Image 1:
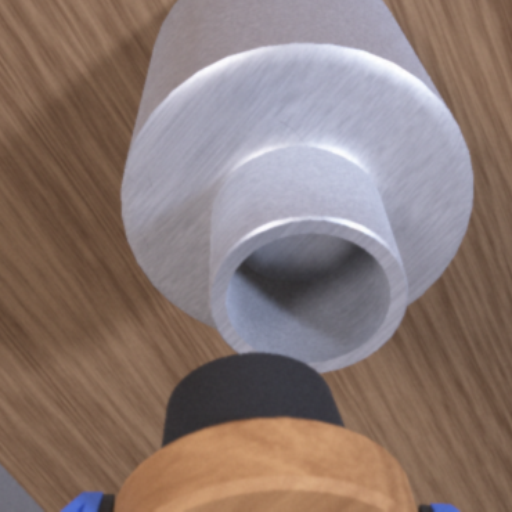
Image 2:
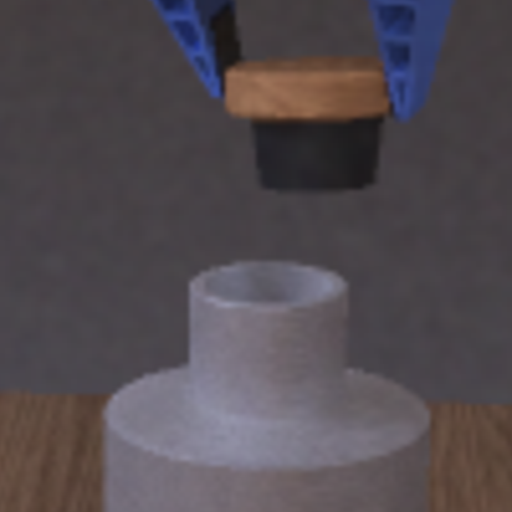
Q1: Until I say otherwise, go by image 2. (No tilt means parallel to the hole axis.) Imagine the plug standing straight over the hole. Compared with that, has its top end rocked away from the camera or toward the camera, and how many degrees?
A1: Away from the camera, 6 degrees.
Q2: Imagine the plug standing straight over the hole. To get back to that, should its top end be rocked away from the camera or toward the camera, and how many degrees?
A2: Toward the camera, 6 degrees.
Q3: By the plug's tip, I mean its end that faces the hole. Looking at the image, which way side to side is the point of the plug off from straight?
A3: Right
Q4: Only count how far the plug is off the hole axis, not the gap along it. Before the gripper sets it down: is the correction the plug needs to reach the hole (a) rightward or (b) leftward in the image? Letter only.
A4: b
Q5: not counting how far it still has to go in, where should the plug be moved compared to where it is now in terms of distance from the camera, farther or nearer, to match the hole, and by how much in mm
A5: farther, 3 mm
